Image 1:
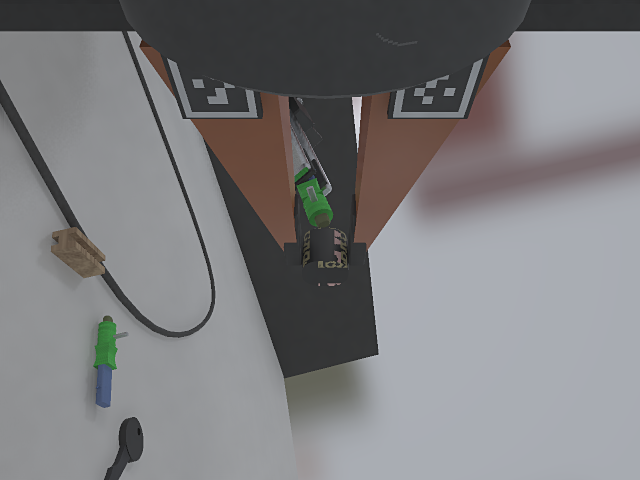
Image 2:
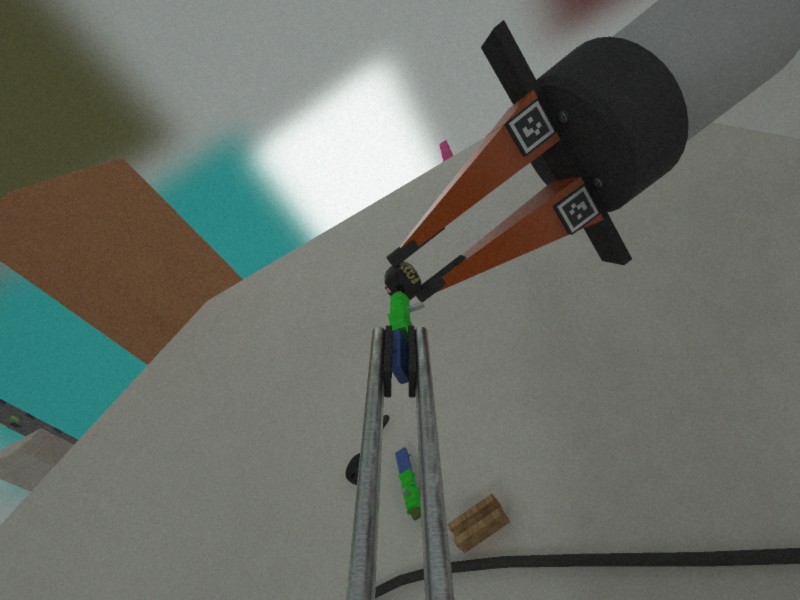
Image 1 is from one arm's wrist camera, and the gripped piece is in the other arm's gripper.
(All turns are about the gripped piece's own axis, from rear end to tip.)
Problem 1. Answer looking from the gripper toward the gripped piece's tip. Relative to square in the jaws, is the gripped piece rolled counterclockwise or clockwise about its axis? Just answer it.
counterclockwise
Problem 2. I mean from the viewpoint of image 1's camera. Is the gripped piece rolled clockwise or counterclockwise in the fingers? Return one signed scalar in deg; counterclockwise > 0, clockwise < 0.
-22.8
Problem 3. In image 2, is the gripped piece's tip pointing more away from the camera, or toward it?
away
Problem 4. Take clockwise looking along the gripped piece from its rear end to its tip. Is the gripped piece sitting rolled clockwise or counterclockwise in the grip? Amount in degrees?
22.8° counterclockwise
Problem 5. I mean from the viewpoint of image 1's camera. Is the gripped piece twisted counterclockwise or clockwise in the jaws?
clockwise
